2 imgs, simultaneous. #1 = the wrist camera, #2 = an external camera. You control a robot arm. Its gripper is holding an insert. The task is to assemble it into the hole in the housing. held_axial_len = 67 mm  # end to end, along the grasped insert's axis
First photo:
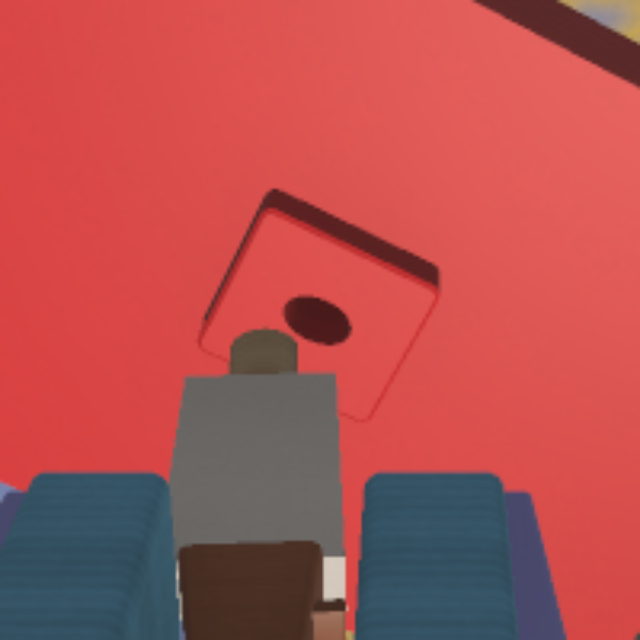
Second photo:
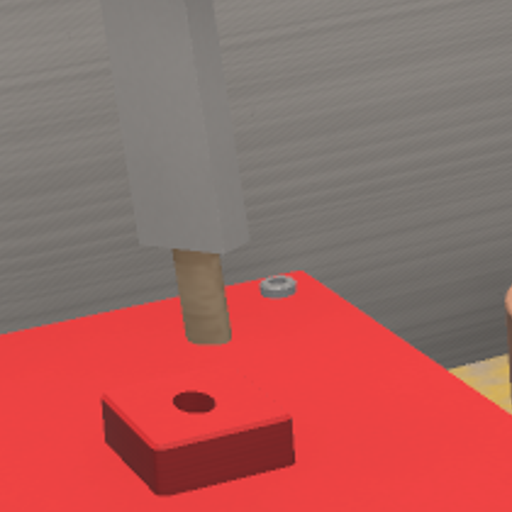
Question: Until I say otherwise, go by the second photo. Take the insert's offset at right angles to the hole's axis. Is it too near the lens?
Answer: Yes
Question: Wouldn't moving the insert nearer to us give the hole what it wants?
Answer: No
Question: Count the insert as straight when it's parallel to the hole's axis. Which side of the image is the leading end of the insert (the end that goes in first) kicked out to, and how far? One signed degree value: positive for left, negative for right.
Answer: -4°
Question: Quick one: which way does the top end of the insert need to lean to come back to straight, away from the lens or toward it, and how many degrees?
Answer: Toward the lens, 2°
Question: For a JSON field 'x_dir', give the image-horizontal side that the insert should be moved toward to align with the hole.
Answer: left
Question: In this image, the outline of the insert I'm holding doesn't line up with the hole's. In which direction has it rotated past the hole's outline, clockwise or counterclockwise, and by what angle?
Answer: Counterclockwise, 27°.
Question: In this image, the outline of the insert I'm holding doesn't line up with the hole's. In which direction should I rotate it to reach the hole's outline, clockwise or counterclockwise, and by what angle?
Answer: Clockwise, 27°.
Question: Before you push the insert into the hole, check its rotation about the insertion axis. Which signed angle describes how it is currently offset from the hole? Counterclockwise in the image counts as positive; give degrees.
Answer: +27°
